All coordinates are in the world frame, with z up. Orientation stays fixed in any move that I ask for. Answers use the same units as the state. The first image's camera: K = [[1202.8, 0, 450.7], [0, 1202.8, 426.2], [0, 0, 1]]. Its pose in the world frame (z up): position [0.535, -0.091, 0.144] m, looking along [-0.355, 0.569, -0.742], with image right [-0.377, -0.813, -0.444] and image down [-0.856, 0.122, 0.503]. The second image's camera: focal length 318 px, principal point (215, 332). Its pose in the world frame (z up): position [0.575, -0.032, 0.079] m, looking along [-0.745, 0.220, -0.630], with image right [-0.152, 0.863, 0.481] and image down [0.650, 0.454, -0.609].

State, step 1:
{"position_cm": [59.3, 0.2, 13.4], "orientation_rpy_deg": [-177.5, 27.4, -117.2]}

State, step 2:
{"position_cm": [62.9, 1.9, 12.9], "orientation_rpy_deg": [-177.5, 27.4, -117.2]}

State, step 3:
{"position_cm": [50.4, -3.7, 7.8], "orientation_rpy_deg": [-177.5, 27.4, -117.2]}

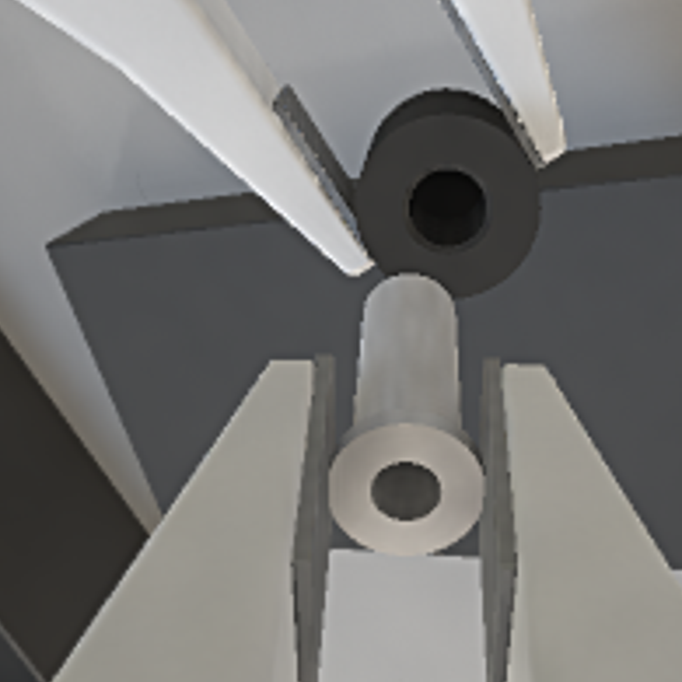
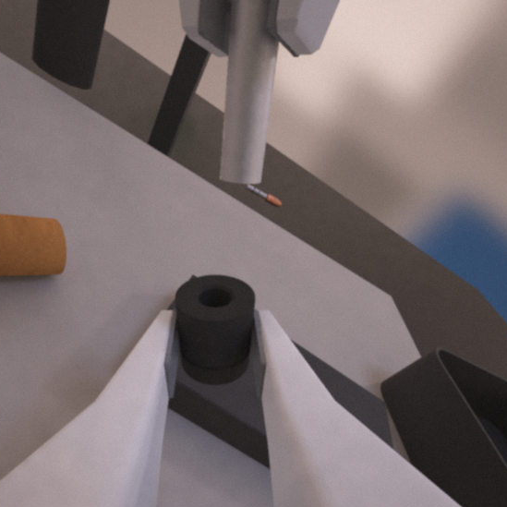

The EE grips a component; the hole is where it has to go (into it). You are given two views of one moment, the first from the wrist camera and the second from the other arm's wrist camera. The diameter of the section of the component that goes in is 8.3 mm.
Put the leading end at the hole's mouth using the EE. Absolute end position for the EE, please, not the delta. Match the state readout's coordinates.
[50.6, -2.8, 5.2]
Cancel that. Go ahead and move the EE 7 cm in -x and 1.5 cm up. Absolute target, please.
[43.4, -3.7, 9.3]
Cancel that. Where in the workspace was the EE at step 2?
[62.9, 1.9, 12.9]
